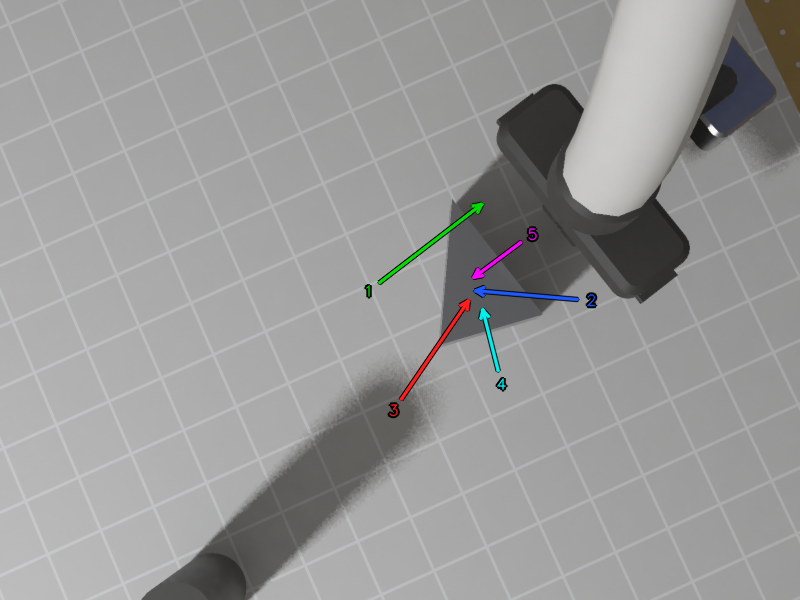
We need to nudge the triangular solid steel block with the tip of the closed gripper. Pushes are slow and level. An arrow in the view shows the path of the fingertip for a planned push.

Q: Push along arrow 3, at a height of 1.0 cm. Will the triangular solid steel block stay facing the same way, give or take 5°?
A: Yes.
